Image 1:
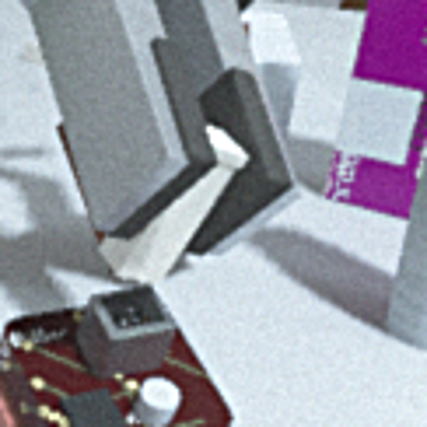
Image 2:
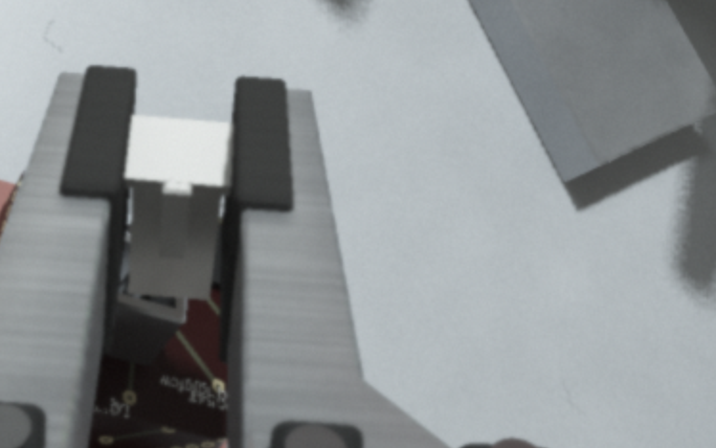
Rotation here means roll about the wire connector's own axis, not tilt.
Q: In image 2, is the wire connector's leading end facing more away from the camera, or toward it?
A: away

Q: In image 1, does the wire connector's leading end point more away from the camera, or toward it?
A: away

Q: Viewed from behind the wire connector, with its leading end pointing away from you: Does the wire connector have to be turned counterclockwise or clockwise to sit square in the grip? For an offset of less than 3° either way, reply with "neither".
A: neither
